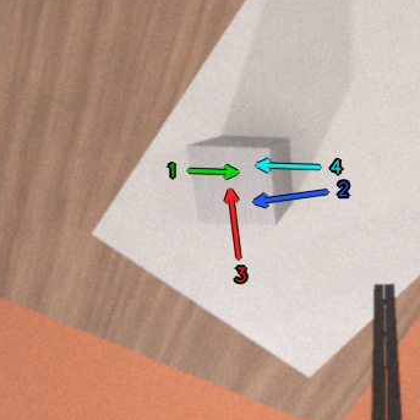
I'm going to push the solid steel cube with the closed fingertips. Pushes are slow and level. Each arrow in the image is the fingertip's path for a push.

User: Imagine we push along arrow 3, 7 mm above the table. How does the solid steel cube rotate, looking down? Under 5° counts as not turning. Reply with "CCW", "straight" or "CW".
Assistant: CW
